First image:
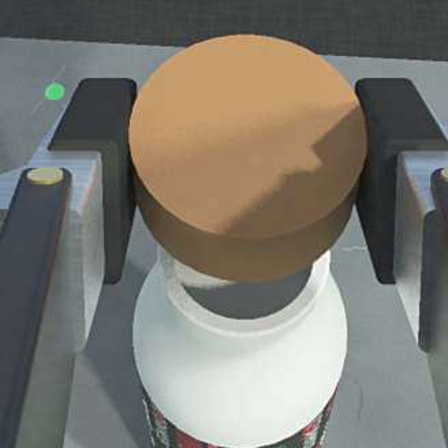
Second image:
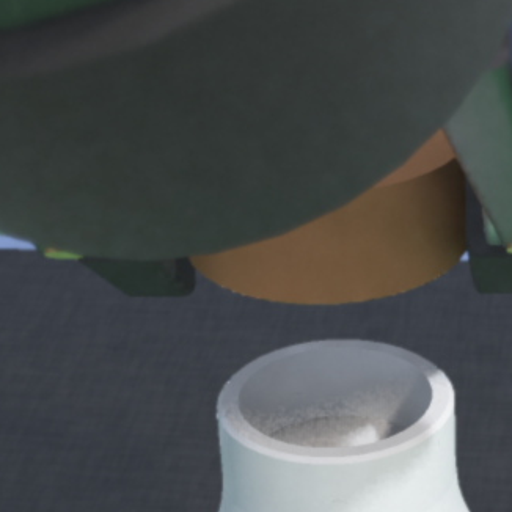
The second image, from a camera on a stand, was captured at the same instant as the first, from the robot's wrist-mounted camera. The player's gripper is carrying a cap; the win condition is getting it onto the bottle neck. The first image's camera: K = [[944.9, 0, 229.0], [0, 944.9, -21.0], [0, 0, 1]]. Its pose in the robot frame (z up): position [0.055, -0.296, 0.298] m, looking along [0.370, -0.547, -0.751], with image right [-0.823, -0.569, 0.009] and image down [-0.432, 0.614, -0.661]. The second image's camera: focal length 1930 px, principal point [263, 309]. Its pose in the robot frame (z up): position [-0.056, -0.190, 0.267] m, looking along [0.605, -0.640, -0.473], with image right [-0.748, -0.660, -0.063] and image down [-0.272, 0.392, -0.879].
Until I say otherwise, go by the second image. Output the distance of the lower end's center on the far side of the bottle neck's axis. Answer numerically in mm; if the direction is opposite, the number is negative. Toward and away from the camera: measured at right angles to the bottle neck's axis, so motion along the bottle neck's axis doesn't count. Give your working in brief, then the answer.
The second image: lower end at [327, 238], bottle neck at [335, 395]
The first image: lower end at [245, 176], bottle neck at [243, 249]
Let g be the gap along the axis, d the offset away from the second image's camera, and s the offset to the right in the second image
s ≈ 0.2 mm
In the second image it looks 21.4 mm out along the axis: 0.86 g + 0.51 d = 21.4
In the first image it looks 12.3 mm out along the axis: 0.43 g + 0.89 d + 0.15 s = 12.3
Solving: g = 23.4 mm, d = 2.5 mm
=> 2.5

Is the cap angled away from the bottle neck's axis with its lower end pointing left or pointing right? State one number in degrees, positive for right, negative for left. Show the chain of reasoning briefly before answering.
Lower end at [327, 238]
10 mm back along its center line: [325, 171]
If it were straight, that would be at [324, 171]
The difference has a component of 0.7 px right
At about 7.49 px/mm, that's 0.7 / 7.49 = 0.1 mm
Its back end leans asin(0.1 / 10) = 1° that way, so its lower end points left
=> -1

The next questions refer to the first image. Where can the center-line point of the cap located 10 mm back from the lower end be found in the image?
[247, 146]

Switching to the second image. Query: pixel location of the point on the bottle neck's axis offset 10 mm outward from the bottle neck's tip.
[331, 333]

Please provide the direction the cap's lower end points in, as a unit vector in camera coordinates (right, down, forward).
[0.05, 0.88, 0.47]

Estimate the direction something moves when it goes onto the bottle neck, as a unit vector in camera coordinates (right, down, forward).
[0.06, 0.88, 0.47]

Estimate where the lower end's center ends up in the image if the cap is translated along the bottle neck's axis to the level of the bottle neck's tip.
[335, 386]

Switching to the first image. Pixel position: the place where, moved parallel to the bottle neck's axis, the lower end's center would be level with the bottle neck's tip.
[242, 237]

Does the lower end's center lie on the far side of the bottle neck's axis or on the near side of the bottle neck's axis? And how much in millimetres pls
2.4 mm to the far side
